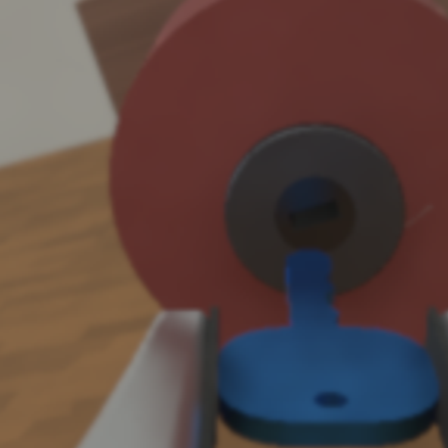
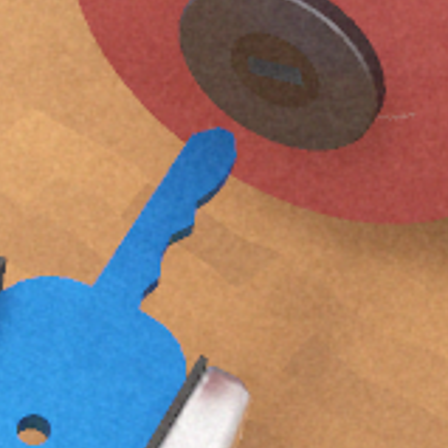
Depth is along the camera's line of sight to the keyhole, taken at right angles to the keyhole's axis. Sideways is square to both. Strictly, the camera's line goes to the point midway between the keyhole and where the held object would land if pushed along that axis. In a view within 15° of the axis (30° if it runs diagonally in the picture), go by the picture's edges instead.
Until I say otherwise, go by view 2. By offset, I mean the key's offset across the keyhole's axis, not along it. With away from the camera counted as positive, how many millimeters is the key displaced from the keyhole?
3.3 mm
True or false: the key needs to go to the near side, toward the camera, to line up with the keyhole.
True
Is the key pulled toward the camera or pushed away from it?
pushed
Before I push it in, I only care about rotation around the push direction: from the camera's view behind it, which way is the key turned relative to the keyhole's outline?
Clockwise
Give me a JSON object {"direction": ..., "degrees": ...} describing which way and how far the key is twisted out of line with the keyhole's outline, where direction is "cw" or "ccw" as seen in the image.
{"direction": "cw", "degrees": 18}
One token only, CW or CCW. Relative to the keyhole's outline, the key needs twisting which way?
CCW
